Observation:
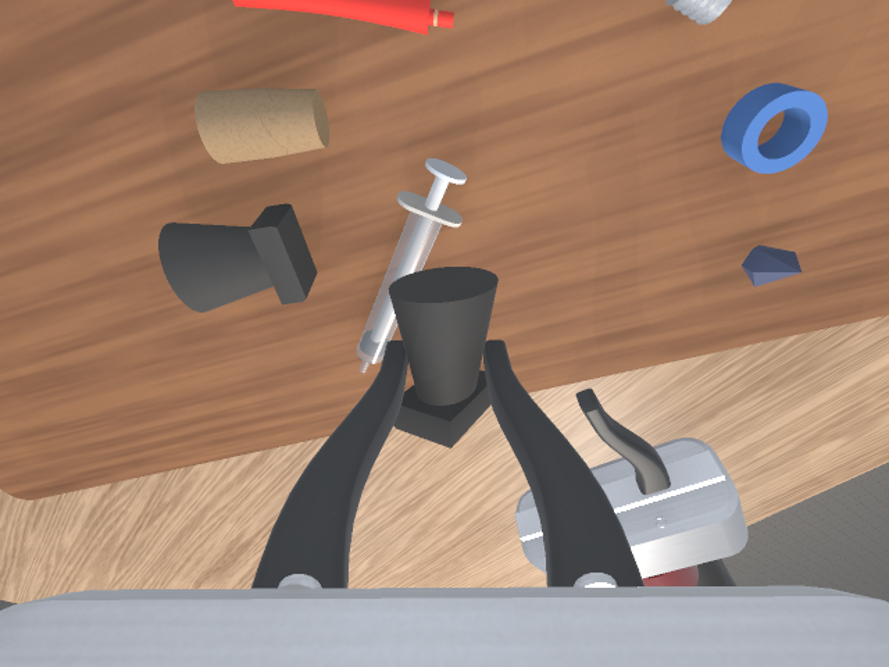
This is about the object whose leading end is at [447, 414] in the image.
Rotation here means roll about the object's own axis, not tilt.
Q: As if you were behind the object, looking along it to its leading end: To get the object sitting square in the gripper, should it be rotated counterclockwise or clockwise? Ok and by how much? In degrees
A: counterclockwise, 31°
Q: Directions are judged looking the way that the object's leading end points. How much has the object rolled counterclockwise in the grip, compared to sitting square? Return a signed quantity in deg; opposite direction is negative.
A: -31
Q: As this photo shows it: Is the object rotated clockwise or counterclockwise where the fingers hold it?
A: clockwise
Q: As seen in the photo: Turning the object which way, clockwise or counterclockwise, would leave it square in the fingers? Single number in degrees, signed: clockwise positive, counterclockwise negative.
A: -31
